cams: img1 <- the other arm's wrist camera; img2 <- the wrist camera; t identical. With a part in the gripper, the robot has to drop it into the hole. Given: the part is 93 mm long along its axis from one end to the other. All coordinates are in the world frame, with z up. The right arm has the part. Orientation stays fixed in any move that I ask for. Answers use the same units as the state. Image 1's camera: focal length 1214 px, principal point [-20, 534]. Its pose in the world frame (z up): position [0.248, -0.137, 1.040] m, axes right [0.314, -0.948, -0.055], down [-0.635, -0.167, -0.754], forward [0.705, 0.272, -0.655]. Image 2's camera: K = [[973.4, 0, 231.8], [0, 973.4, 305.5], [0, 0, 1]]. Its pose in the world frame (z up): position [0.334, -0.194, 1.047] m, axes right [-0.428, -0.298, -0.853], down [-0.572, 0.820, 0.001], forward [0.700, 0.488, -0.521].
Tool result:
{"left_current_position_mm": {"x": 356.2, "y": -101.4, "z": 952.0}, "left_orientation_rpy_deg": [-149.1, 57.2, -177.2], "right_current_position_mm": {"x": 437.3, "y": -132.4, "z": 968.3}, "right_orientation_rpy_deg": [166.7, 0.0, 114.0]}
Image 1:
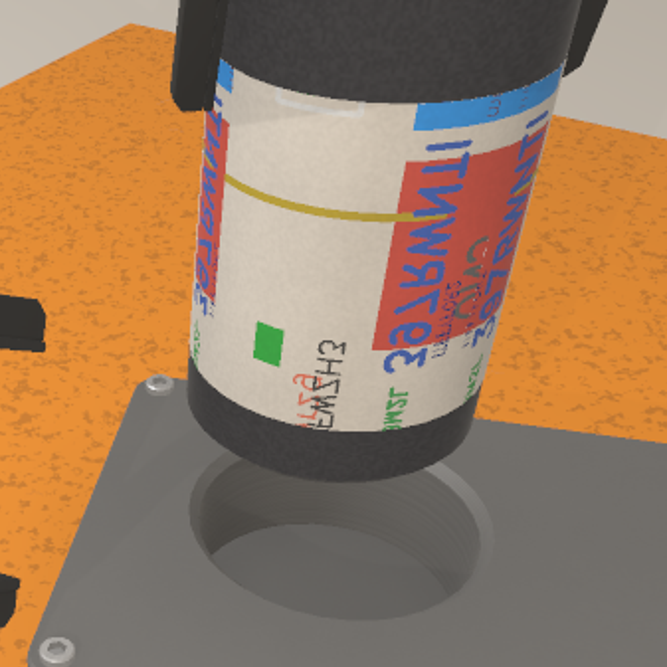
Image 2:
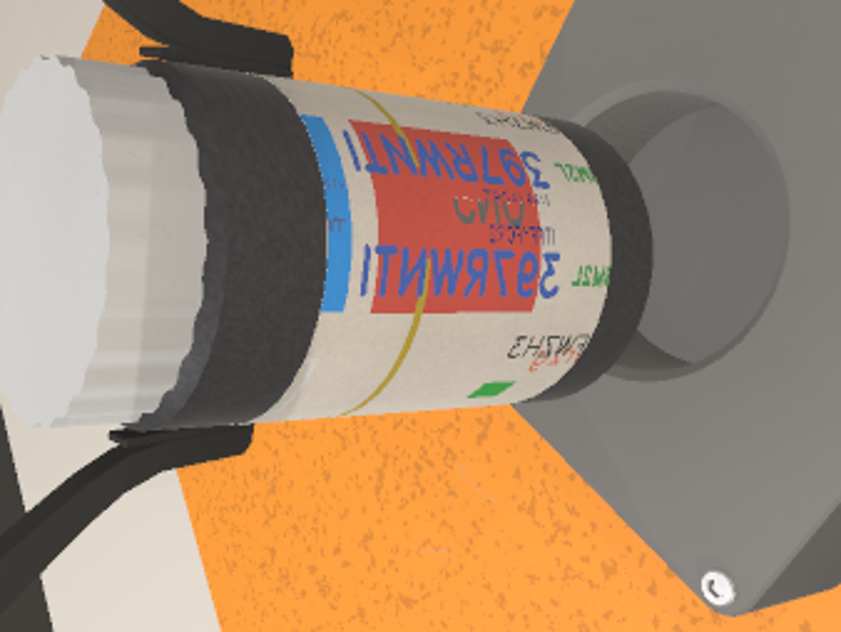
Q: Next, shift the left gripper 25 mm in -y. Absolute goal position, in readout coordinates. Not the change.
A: {"x": 356.2, "y": -126.4, "z": 952.0}
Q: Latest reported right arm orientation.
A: [166.7, 0.0, 114.0]
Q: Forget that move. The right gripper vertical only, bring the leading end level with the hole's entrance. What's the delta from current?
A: {"x": 0.0, "y": 0.0, "z": -27.5}
